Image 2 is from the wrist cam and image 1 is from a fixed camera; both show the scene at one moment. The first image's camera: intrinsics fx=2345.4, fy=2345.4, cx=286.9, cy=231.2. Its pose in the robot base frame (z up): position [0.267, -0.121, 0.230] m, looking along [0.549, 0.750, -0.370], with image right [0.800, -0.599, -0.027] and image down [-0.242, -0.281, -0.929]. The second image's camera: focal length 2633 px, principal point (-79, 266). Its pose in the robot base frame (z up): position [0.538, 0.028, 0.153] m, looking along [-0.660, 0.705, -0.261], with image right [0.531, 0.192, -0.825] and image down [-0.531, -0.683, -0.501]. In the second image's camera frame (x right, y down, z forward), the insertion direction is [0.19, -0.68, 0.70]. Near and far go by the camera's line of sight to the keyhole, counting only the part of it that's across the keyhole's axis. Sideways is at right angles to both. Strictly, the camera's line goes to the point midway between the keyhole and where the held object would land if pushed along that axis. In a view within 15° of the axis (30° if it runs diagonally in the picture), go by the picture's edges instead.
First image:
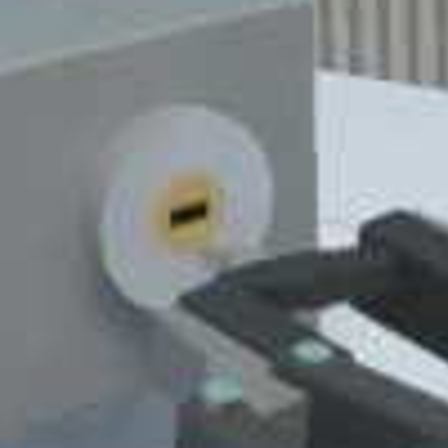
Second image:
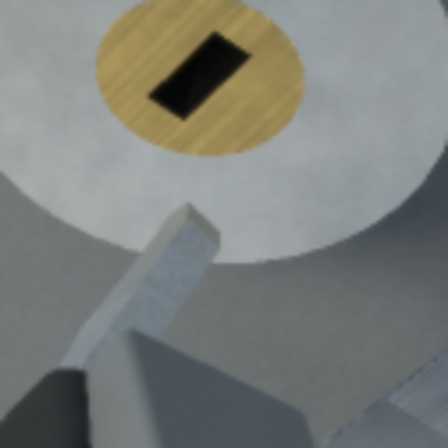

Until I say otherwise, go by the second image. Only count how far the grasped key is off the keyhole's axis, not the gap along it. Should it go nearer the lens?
Yes
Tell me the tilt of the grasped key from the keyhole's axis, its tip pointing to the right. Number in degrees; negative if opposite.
19
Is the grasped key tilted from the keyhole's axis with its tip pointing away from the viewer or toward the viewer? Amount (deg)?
4 degrees toward
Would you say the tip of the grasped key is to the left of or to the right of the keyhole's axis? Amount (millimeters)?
1.4 mm right
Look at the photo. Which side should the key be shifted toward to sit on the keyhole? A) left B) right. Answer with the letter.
A
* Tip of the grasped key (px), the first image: (207, 254)
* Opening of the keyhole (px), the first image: (189, 213)
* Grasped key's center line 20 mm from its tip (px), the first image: (259, 268)
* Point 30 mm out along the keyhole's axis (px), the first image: (310, 272)
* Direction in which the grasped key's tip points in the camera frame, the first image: [-0.39, -0.09, 0.92]
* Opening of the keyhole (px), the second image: (199, 76)
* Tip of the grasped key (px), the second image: (195, 223)
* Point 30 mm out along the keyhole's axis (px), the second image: (131, 437)
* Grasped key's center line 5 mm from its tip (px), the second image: (157, 277)
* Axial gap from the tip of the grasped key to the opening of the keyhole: 8.7 mm
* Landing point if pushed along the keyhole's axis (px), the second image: (212, 128)
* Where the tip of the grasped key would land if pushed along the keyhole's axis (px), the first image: (174, 237)
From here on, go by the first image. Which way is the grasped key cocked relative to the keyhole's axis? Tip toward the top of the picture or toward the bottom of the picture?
Down
